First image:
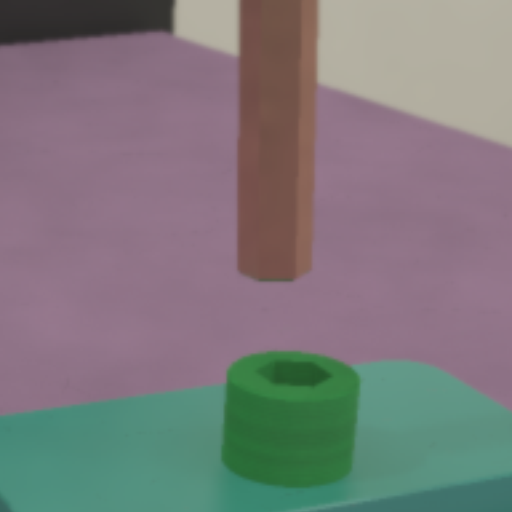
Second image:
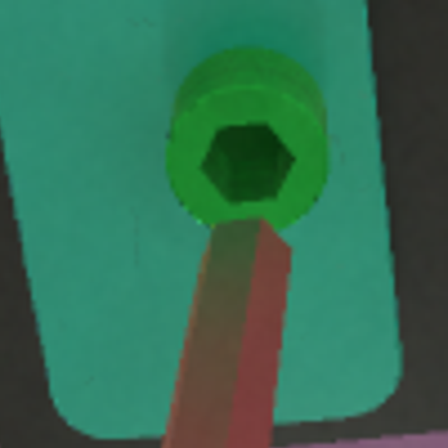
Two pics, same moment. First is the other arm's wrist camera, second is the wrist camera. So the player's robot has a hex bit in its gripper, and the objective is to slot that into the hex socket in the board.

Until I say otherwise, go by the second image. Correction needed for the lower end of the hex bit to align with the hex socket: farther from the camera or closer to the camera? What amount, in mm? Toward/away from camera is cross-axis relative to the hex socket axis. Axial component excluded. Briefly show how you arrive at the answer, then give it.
The second image: tip at (246, 253), hex socket at (247, 163)
The first image: tip at (274, 274), hex socket at (293, 373)
Let g be the gap along the axis, d the offset away from the second image's camera, and s the offset to the right in the second image
s ≈ 0.4 mm
In the second image it looks 9.1 mm out along the axis: 0.39 g + 0.92 d = 9.1
In the first image it looks 12.4 mm out along the axis: 0.94 g - 0.13 d - 0.33 s = 12.4
Solving: g = 13.9 mm, d = 4.0 mm
So: 4.0 mm closer
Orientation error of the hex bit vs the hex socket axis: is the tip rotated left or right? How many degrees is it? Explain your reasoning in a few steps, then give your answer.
Tip at (246, 253)
30 mm back along its center line: (221, 412)
If it were straight, that would be at (240, 401)
The difference has a component of 18.6 px left
At about 11.42 px/mm, that's 18.6 / 11.42 = 1.6 mm
Its rear end leans asin(1.6 / 30) = 3° that way, so its tip points right
So: 3° right
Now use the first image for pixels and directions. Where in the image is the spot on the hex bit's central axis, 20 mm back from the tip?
(277, 116)
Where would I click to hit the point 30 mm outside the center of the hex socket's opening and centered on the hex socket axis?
(312, 147)
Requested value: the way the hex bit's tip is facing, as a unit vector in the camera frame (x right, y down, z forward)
[0.03, 0.92, 0.40]
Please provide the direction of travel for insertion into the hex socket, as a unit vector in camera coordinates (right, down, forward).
[-0.02, 0.90, 0.44]
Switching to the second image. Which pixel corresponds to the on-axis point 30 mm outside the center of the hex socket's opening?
(241, 289)
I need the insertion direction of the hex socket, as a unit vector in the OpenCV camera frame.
[0.01, -0.44, 0.90]
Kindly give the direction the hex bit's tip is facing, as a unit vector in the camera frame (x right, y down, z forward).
[0.06, -0.47, 0.88]
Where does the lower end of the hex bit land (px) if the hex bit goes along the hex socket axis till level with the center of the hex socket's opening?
(249, 197)
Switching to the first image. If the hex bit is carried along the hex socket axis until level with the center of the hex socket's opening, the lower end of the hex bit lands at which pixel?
(266, 376)
